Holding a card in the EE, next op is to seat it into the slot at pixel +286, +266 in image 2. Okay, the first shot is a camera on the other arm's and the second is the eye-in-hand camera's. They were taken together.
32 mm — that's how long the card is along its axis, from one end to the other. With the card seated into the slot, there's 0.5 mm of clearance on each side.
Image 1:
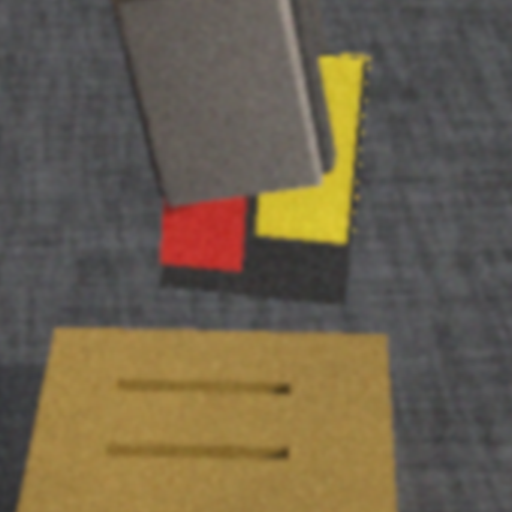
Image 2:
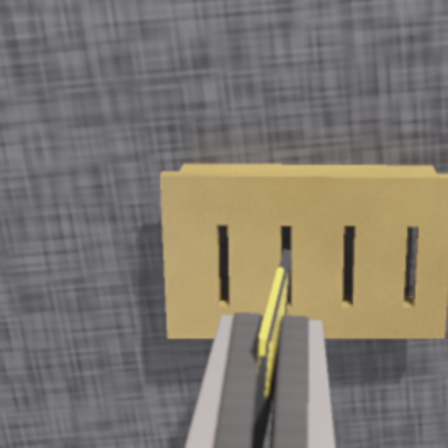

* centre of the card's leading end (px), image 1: x=253, y=293
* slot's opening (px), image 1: x=196, y=451
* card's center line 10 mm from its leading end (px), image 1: x=258, y=220
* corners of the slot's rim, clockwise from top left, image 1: x=105, y=443, x=289, y=447, x=289, y=459, x=103, y=456
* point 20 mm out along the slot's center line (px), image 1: x=195, y=321
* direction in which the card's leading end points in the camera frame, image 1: [-0.07, 0.85, 0.51]
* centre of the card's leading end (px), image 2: x=283, y=297
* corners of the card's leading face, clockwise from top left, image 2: x=283, y=248, x=292, y=250, x=283, y=344, x=275, y=343
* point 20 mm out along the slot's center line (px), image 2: x=282, y=313
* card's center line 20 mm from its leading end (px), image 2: x=270, y=354
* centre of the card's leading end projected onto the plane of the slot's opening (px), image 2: x=287, y=242
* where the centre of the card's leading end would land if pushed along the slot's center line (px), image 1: x=251, y=454

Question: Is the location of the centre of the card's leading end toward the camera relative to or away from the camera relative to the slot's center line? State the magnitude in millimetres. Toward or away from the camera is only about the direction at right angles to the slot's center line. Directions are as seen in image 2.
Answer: 8 mm toward

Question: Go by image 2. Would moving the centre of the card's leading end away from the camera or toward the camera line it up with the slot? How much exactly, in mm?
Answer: 8 mm away

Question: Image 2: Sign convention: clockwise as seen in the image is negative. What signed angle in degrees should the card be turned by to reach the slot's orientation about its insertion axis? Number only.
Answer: 4

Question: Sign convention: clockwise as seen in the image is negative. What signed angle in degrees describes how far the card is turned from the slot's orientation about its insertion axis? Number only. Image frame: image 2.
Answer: -4

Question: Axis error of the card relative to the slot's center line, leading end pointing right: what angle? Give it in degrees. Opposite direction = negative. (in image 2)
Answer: 5

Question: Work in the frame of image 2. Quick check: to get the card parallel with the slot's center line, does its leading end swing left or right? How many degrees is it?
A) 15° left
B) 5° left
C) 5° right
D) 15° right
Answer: B

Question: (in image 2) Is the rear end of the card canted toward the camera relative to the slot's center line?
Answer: yes

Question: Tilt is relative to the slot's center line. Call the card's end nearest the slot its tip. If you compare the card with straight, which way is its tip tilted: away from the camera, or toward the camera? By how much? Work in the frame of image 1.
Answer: Toward the camera, 4 degrees

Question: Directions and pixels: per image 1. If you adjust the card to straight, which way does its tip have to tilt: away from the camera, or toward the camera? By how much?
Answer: Away from the camera, 4 degrees

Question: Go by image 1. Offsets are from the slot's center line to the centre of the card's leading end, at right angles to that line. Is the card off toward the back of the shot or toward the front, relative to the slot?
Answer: Toward the front

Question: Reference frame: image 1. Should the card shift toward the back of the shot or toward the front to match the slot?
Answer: Toward the back
